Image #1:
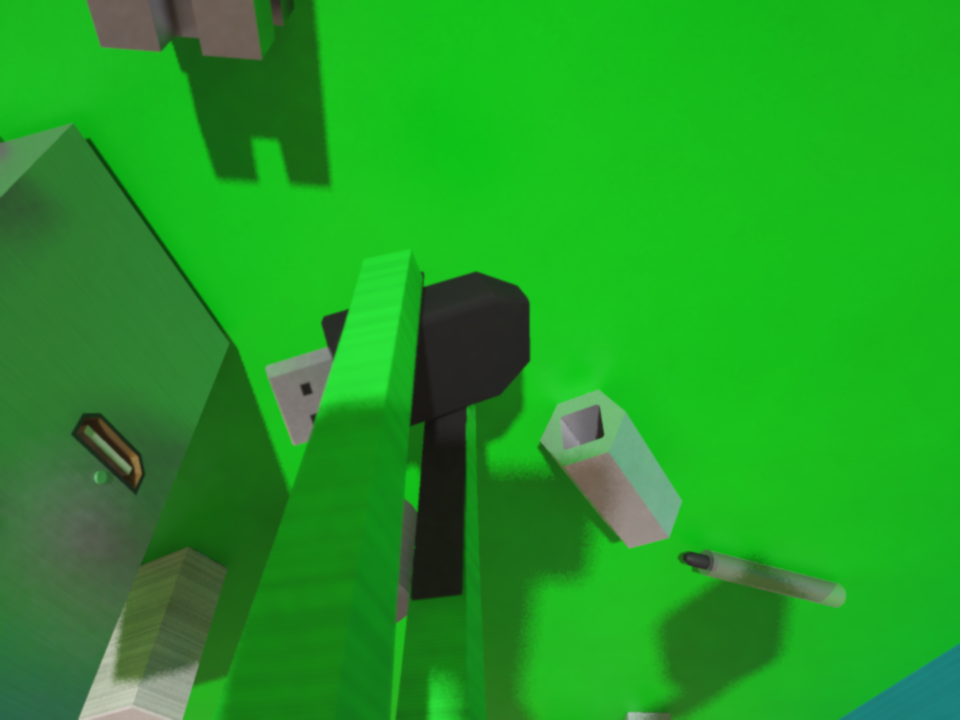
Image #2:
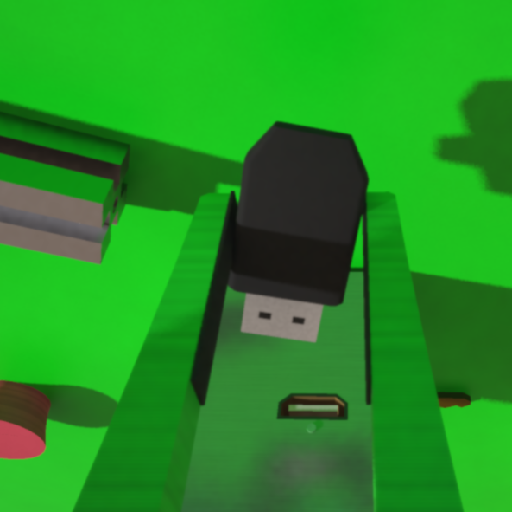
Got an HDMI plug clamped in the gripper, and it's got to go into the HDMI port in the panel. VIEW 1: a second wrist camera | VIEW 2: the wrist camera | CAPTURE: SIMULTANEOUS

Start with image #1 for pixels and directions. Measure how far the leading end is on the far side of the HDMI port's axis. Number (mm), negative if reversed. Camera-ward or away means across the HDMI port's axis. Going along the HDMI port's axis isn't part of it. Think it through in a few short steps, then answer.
Image #1: leading end at (278, 403), HDMI port at (113, 450)
Image #2: leading end at (279, 331), HDMI port at (313, 406)
Let g be the gap along the axis, d the offset away from image #1's camera, and s the offset downward in image #1
s ≈ -2.5 mm
In image #1 it looks 21.2 mm out along the axis: 0.77 g + 0.64 d + 0.01 s = 21.2
In image #2 it looks -4.7 mm across the axis (right is positive): 0.81 d + 0.58 s = -4.7
Solving: g = 30.9 mm, d = -4.0 mm
=> -4.0

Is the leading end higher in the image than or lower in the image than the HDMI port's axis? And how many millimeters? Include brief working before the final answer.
Leading end at (278, 403), HDMI port at (113, 450)
Gap along the axis ≈ 30.9 mm
Pushed straight in, it lands at (91, 436)
Its miss has a component of 16.5 px up in the image
Scale that way ≈ 6.49 px/mm
Offset = 16.5 / 6.49 = 2.5 mm
=> higher, 2.5 mm

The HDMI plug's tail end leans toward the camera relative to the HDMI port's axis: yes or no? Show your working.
If it were straight, the HDMI plug would be seen about 62° from end-on
It's seen about 88° from end-on
Its tail end leans 88 - 62 = 26° away from the camera, so its leading end points toward the camera
=> no

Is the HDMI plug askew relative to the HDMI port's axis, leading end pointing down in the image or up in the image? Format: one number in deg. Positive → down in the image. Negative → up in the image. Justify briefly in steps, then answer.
Leading end at (278, 403)
30 mm back along its center line: (471, 341)
If it were straight, that would be at (481, 367)
The difference has a component of 30.8 px up in the image
At about 6.92 px/mm, that's 30.8 / 6.92 = 4.5 mm
Its tail end leans asin(4.5 / 30) = 9° that way, so its leading end points down in the image
=> +9

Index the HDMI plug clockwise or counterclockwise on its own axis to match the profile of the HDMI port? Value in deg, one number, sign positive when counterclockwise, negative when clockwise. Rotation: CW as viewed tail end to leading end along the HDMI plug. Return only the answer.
-1
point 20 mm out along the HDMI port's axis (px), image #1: (227, 430)
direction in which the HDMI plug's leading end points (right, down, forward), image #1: [-0.92, 0.30, -0.26]
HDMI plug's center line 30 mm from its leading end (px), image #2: (305, 181)
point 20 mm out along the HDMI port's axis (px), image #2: (307, 358)
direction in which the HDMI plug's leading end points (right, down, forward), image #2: [-0.19, 0.92, 0.35]
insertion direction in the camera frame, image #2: [0.02, 0.70, 0.71]
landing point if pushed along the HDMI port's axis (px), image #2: (292, 410)
